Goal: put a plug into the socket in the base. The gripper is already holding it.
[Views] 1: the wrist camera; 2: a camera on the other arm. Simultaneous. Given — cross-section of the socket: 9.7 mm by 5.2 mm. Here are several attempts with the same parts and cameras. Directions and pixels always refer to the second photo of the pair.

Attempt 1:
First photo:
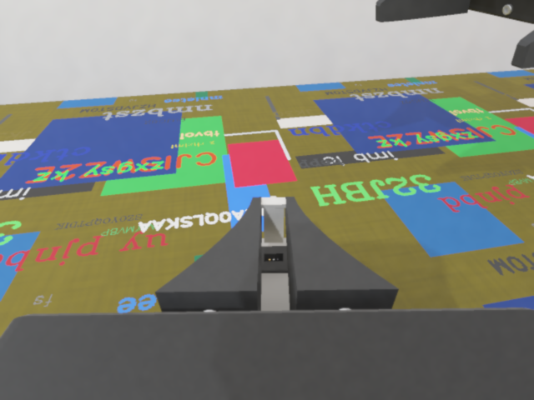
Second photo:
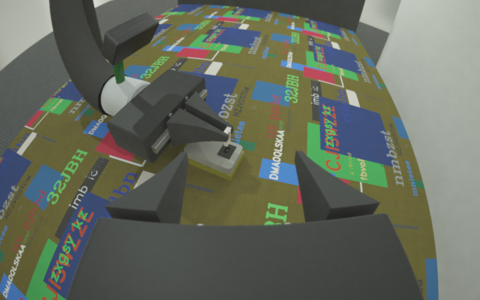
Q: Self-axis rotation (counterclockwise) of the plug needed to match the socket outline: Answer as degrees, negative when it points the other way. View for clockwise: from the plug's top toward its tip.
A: 0

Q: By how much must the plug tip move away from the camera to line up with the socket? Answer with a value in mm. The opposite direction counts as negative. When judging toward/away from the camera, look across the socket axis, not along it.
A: 0.0

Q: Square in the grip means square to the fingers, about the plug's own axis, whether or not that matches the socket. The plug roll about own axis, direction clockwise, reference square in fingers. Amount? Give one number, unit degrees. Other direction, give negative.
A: 0
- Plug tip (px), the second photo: (227, 143)

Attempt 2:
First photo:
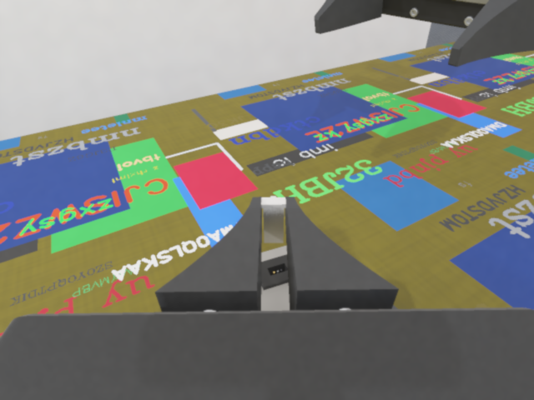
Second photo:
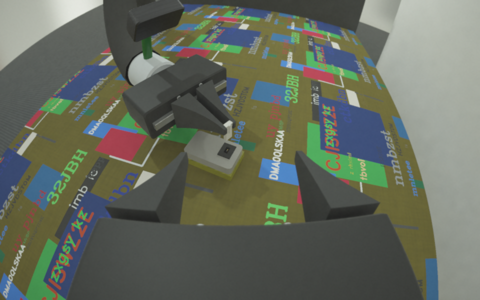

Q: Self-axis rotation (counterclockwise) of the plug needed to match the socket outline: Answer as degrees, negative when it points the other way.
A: +19

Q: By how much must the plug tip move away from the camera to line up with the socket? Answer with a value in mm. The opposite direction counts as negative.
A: -1.2

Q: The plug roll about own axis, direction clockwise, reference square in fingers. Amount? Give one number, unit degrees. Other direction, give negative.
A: 0
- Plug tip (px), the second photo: (227, 137)

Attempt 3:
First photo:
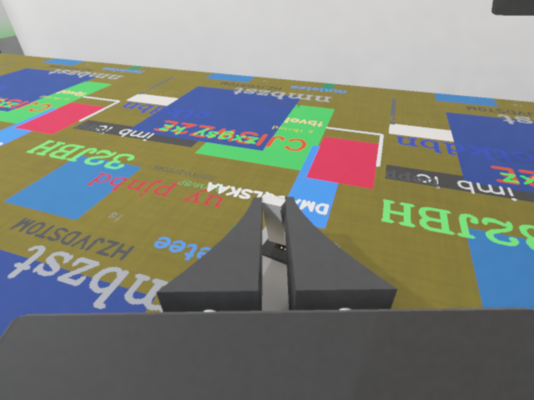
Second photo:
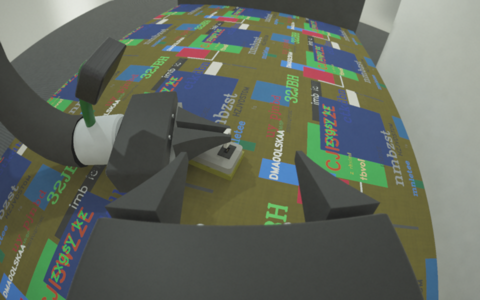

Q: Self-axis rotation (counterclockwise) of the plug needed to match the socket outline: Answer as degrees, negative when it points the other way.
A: +1

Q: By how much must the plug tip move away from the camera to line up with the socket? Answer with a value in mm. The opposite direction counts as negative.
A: -2.9

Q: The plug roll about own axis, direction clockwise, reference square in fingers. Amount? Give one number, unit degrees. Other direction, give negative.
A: +30
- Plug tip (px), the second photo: (226, 145)

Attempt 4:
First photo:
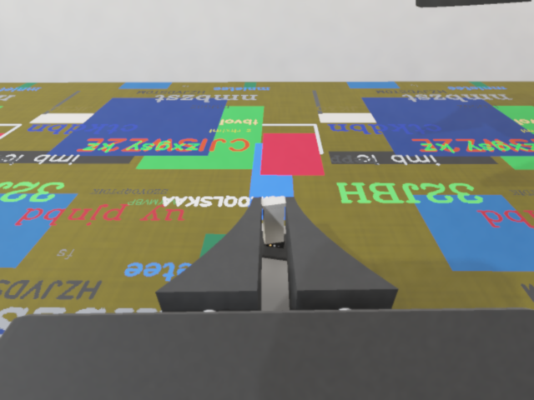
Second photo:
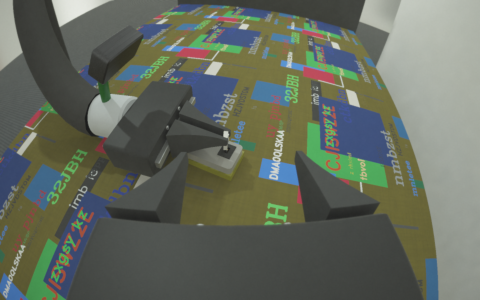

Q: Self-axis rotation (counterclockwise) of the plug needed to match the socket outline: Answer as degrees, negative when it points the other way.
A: -22

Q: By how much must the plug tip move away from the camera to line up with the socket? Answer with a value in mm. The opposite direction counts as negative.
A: -0.9

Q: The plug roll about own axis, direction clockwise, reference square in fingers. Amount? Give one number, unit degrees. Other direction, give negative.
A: -11
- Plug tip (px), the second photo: (225, 147)

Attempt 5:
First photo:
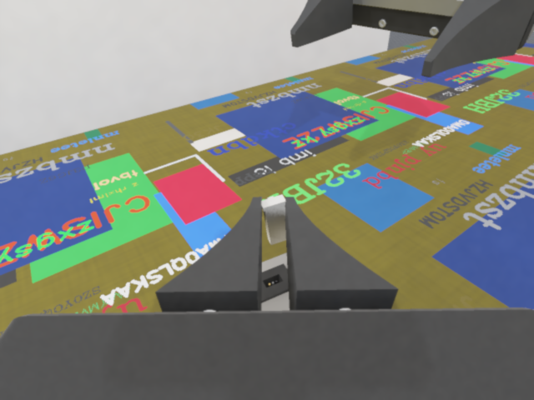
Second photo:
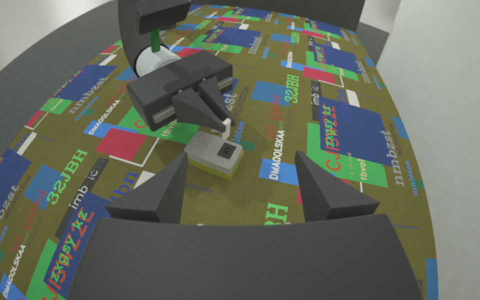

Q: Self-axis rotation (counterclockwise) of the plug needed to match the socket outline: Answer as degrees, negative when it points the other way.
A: +6

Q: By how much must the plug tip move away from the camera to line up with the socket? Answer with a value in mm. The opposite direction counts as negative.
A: +3.9

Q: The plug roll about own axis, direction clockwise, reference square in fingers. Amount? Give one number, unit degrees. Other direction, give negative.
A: -19
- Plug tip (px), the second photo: (225, 137)
